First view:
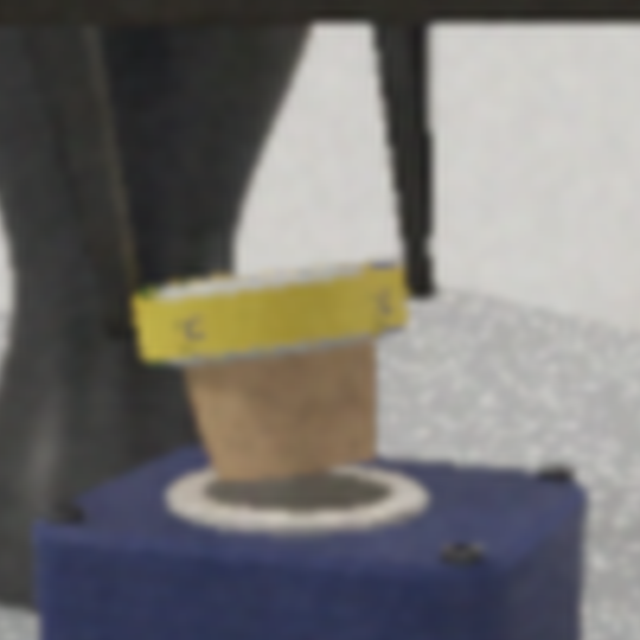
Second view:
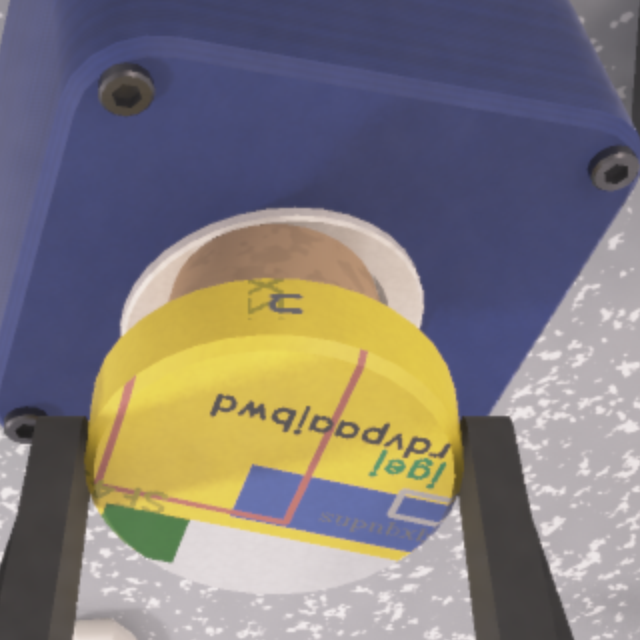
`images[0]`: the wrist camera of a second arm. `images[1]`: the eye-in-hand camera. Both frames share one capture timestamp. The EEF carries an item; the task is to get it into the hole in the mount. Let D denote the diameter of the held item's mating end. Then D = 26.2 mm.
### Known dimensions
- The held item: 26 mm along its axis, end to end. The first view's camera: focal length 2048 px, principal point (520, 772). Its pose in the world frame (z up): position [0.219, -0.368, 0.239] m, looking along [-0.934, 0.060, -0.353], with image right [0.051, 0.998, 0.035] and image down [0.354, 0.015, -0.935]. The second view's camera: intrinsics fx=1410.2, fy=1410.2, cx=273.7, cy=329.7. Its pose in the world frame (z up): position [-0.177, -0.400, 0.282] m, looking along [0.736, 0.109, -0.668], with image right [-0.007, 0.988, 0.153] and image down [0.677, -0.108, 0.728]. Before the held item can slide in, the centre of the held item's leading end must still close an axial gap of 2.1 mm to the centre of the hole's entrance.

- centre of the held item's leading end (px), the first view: (297, 465)
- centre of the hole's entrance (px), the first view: (298, 490)
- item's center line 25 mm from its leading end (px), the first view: (269, 282)
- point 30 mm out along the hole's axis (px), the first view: (297, 266)
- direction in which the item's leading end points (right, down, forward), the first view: [0.12, 0.96, 0.27]
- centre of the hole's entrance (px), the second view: (274, 331)
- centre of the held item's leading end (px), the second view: (274, 305)
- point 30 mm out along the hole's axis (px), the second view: (320, 549)
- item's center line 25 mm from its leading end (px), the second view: (274, 475)
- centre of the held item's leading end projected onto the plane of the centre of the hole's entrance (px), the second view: (271, 291)
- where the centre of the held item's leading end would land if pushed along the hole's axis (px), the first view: (297, 480)

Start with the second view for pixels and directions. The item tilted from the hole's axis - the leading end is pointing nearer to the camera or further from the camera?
further

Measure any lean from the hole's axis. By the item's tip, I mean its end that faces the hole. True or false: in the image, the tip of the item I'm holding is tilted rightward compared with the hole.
True

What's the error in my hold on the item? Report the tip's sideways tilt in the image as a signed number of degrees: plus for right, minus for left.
8°

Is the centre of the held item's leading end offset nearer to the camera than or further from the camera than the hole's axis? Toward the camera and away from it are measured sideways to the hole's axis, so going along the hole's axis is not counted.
nearer

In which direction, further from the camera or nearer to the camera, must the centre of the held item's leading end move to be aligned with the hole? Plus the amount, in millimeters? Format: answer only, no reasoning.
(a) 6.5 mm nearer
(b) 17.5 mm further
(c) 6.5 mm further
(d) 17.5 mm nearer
c
